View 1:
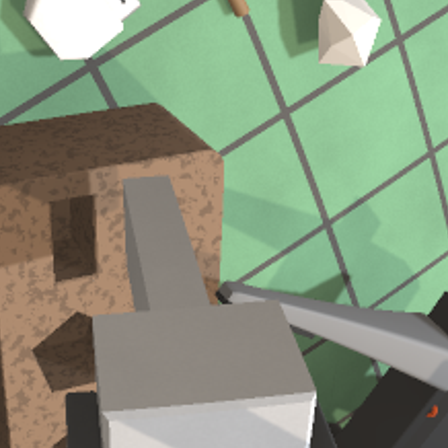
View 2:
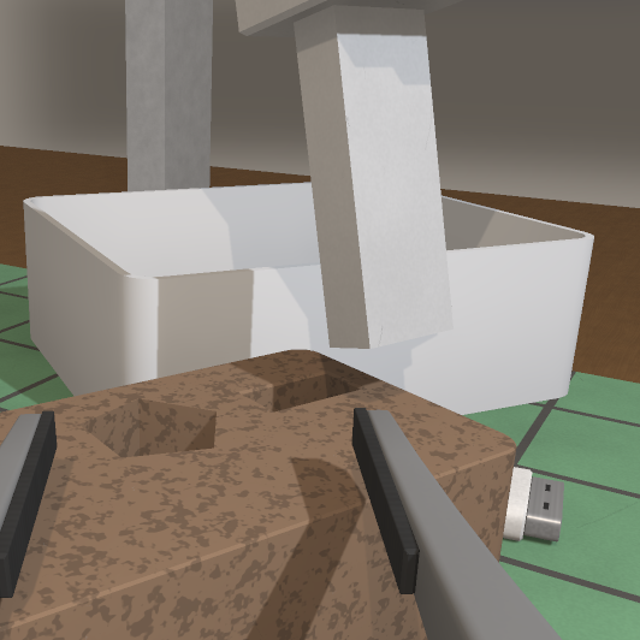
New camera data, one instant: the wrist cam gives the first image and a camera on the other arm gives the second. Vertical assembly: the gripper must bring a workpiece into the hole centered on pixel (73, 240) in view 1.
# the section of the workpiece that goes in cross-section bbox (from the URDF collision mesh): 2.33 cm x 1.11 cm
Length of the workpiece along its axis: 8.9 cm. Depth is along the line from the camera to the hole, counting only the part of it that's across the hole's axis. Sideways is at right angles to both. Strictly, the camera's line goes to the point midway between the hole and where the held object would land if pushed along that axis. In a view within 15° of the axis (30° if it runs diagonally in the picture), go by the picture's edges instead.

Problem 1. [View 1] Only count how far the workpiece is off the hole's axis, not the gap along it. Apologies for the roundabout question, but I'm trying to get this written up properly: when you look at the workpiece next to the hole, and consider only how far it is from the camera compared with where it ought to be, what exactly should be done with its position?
Move it farther from the camera
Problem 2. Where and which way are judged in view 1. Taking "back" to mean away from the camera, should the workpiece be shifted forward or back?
back
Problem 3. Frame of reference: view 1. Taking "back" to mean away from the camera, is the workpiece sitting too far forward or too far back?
too far forward
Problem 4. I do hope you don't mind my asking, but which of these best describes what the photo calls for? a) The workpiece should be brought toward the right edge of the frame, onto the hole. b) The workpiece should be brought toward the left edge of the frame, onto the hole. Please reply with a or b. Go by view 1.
b
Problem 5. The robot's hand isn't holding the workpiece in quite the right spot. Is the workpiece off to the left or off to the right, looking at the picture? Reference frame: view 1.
It's off to the right.
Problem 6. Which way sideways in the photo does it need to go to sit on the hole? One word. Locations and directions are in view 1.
left
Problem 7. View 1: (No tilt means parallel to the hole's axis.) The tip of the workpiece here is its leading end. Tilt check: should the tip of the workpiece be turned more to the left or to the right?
left
